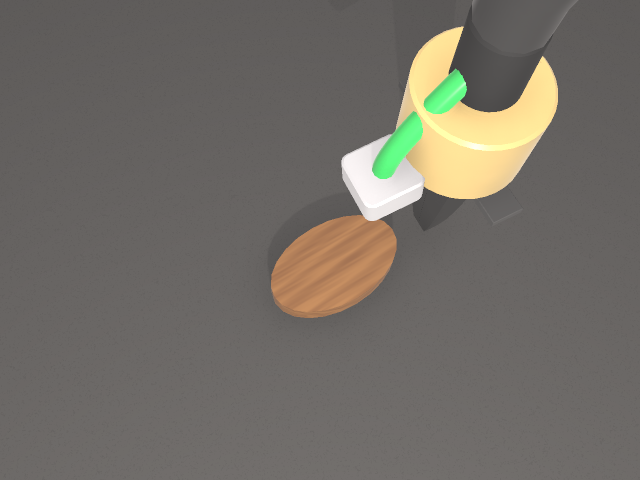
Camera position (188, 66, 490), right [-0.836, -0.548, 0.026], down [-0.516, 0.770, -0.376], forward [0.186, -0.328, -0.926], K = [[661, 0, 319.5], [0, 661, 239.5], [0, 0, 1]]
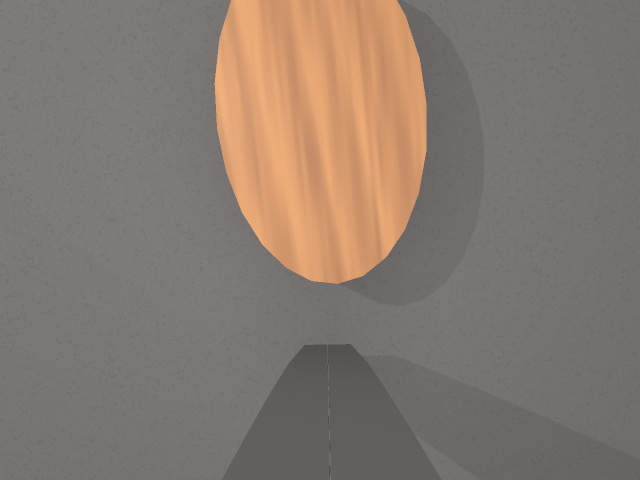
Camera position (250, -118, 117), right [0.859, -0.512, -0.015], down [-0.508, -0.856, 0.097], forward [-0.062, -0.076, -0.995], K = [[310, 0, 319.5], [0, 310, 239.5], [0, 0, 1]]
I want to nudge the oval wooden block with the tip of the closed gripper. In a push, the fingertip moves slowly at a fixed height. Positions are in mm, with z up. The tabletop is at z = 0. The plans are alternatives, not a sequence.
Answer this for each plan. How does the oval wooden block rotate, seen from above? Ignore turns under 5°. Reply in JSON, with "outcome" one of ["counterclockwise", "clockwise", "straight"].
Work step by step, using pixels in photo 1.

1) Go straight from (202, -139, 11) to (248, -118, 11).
Center of mass: (334, 265)
Path: (432, 260) to (368, 250)
Looking along the push, its line passes 16 mm right of the center of mass.
Pushing on the right turns it counterclockwise.
Answer: {"outcome": "counterclockwise"}

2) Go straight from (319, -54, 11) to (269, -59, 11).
Center of mass: (334, 265)
Path: (246, 265) to (303, 296)
Looking along the push, its line passes 33 mm right of the center of mass.
Pushing on the right turns it counterclockwise.
Answer: {"outcome": "counterclockwise"}

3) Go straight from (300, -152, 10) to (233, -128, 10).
Center of mass: (334, 265)
Path: (335, 184) to (391, 250)
Looking along the push, its line passes 43 mm left of the center of mass.
Pushing on the left turns it clockwise.
Answer: {"outcome": "clockwise"}
